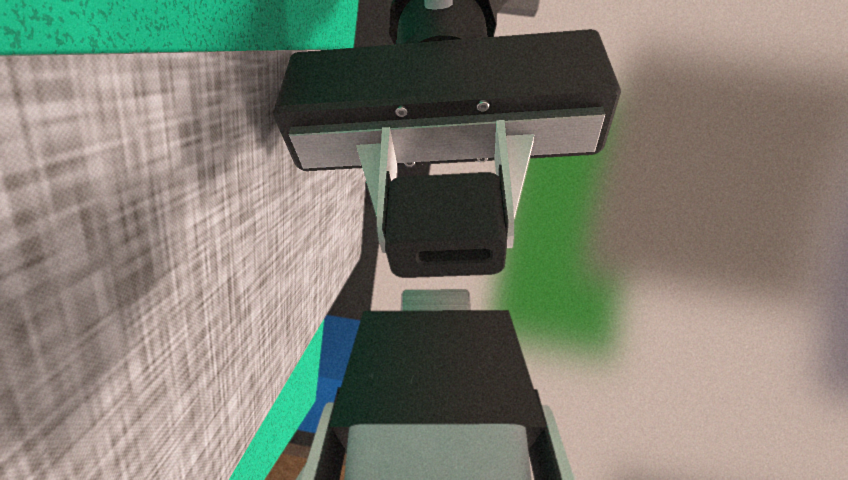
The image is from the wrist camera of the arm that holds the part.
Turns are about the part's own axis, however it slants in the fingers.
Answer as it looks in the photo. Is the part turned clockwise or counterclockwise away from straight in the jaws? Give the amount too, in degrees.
counterclockwise, 0.7°
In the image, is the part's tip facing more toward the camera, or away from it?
away
